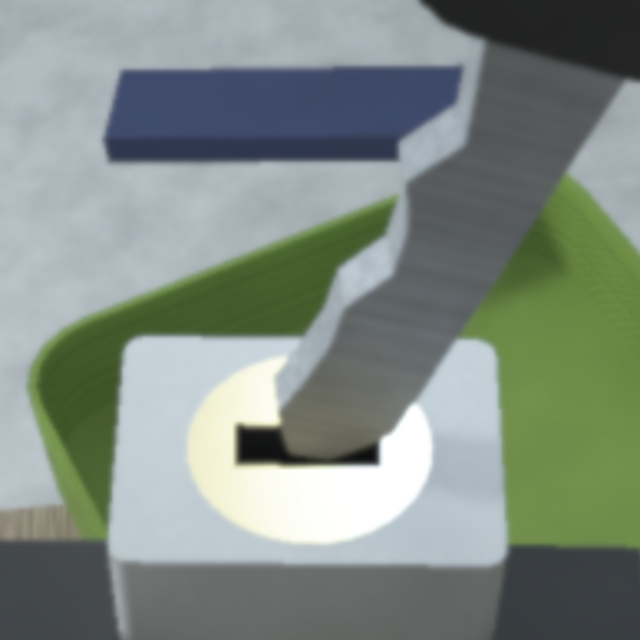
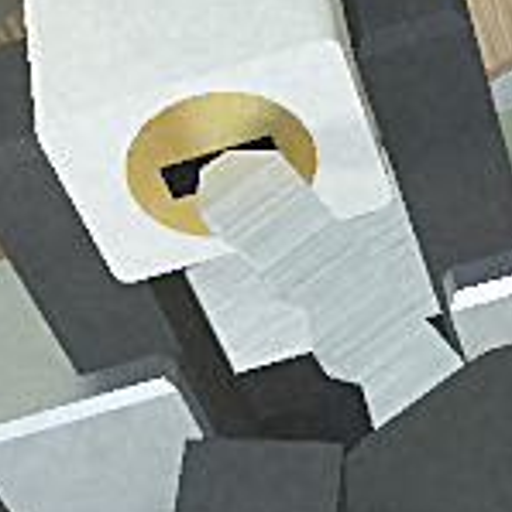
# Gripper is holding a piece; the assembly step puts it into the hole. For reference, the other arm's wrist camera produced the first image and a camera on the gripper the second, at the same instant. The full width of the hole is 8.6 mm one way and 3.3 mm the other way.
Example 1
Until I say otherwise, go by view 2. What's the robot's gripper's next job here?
Tilt the piece's tail end 21° to the left and 5° further from the camera, pivoting on its tip. Turn it 6° clockwise, as seen from its tail end. Then slide it straight in.
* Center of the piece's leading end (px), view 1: (306,437)
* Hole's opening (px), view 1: (308,446)
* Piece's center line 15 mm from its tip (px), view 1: (415,255)
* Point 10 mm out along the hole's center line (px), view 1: (310,321)
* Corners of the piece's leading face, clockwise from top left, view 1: (285,415), (323,422), (328,459), (289,452)
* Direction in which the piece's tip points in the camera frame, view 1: [-0.36, 0.49, 0.79]
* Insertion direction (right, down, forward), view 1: [0.00, 0.53, 0.85]
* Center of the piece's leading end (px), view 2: (221,172)
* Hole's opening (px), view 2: (221,167)
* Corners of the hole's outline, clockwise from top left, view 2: (158,167), (271,134), (284,166), (173,199)
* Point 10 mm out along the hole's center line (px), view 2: (238,265)
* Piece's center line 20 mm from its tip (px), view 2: (354,331)
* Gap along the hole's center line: 0.6 mm
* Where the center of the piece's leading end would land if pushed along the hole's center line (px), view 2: (220,166)
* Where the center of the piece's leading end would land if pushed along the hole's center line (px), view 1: (306,444)
